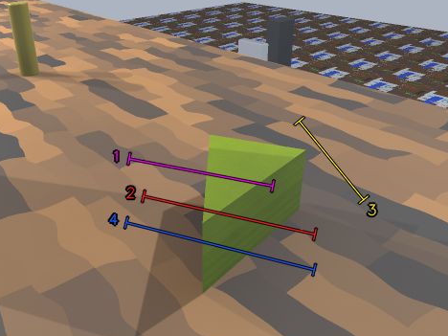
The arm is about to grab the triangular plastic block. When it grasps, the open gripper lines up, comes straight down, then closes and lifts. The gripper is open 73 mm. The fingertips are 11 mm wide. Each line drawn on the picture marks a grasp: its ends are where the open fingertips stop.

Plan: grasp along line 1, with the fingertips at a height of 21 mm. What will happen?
A finger hits the triangular plastic block on the way in.
